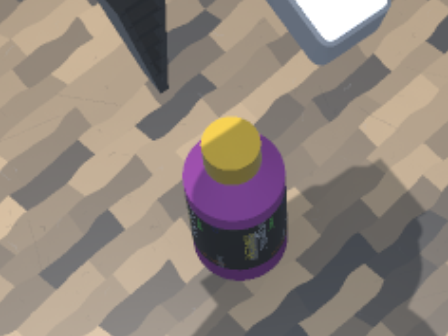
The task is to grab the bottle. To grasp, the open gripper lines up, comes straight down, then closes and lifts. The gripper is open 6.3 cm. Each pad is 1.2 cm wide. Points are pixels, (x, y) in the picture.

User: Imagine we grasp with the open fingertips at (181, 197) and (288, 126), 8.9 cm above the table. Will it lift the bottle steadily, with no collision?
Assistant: Yes
